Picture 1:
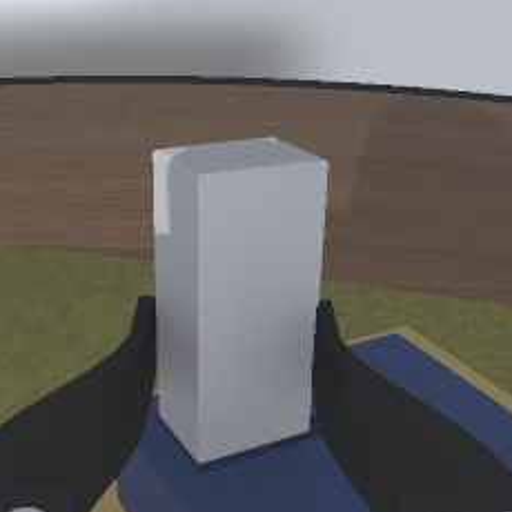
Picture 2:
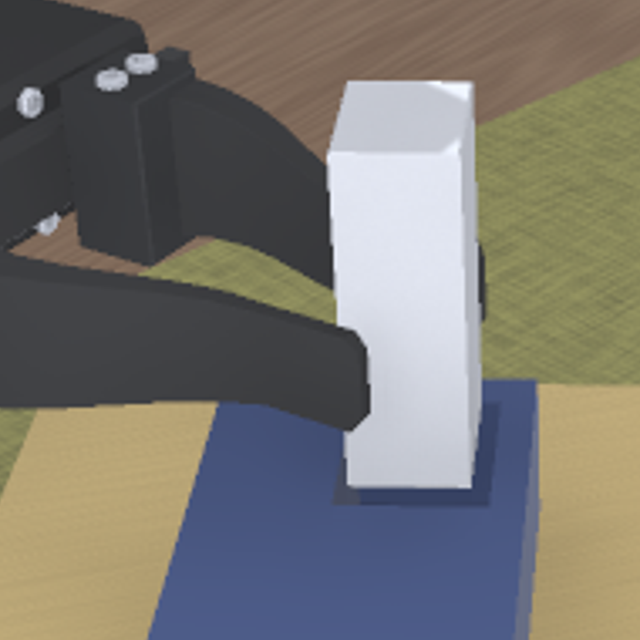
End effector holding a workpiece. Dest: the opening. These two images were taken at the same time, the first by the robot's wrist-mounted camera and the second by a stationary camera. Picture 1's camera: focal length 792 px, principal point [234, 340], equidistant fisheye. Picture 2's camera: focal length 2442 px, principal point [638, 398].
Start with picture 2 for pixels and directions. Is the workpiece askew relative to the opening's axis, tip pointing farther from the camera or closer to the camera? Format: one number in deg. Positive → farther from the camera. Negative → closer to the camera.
0.0
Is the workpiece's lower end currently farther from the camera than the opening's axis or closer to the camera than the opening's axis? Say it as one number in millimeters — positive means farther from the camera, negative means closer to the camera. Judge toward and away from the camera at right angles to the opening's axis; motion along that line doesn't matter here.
2
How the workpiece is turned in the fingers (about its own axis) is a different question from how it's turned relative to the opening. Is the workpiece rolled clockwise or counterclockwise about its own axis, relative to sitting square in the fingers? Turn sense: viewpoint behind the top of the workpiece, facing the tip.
counterclockwise
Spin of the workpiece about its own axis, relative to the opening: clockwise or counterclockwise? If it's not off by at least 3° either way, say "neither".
neither
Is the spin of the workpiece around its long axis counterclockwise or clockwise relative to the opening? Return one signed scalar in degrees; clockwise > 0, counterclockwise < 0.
0.0
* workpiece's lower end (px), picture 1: [233, 424]
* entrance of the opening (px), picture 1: [239, 421]
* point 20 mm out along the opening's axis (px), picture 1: [242, 338]
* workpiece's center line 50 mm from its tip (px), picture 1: [238, 196]
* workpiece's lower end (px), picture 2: [416, 444]
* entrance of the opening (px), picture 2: [419, 451]
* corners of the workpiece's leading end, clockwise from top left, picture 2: [365, 401], [481, 403], [470, 489], [348, 487]
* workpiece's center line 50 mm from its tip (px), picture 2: [404, 164]
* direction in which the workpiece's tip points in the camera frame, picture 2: [-0.01, 0.85, 0.53]
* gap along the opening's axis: 0 mm
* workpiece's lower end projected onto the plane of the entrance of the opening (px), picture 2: [416, 445]
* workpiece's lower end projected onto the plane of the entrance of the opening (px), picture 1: [233, 425]
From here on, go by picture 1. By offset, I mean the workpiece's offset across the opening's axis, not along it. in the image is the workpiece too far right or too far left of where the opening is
too far left
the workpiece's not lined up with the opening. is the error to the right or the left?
to the left
